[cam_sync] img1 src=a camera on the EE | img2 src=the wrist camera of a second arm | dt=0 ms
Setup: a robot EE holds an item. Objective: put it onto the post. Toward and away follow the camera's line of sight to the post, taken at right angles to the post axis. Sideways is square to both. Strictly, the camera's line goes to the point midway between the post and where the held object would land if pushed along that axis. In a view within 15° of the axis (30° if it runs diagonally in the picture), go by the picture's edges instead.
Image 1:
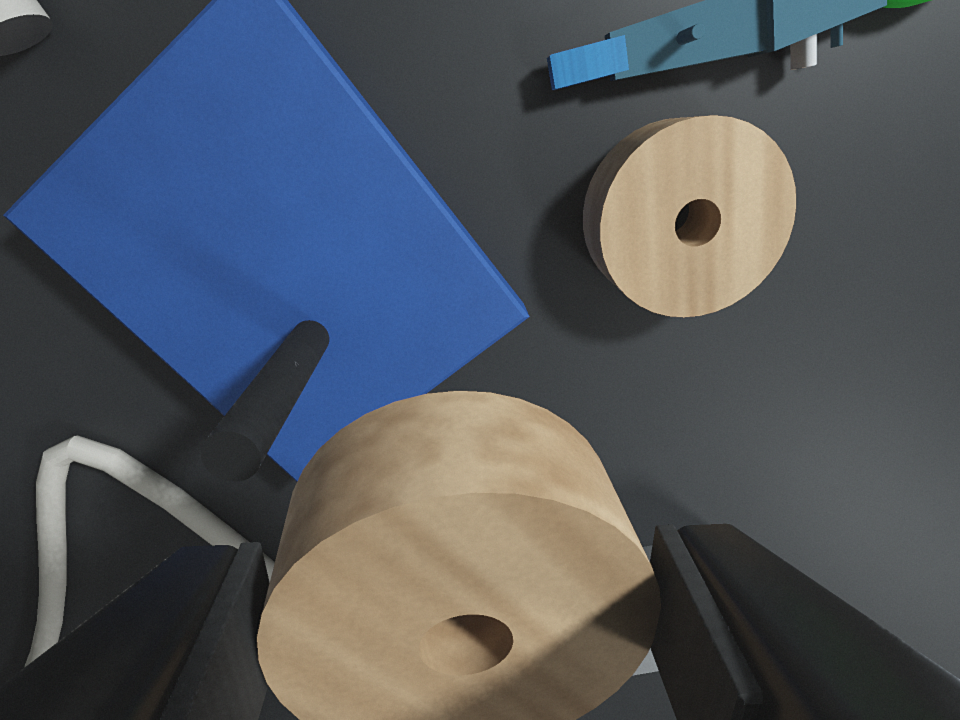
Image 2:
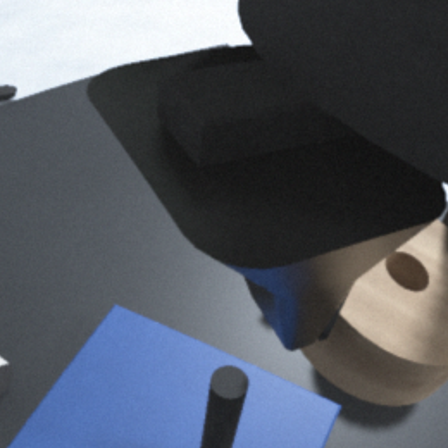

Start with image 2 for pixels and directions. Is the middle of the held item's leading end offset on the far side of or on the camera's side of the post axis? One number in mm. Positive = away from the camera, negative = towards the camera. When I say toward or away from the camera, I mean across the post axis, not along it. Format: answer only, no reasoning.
20.3

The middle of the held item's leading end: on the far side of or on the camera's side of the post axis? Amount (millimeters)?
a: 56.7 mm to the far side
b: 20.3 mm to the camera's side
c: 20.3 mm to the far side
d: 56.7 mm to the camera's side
c

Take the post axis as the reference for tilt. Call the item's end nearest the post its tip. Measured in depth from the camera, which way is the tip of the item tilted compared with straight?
Away from the camera

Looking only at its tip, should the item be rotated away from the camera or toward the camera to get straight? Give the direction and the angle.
Toward the camera, 2°

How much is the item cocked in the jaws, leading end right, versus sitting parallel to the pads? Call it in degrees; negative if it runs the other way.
-4

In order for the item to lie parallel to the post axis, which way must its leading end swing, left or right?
right

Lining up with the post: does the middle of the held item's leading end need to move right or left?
left
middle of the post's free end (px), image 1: [230, 456]
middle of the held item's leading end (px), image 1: [453, 525]
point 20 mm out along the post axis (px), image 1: [165, 554]
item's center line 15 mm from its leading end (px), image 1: [464, 630]
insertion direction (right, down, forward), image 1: [-0.05, -0.38, 0.92]
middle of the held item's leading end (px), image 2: [372, 318]
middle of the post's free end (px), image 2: [229, 381]
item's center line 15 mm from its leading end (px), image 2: [403, 276]
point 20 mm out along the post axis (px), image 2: [241, 323]
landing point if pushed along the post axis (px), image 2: [357, 350]
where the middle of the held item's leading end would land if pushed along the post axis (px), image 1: [452, 475]

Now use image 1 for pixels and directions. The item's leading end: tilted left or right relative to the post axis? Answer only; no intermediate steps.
left

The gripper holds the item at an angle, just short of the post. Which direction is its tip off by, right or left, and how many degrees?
Left, 6 degrees
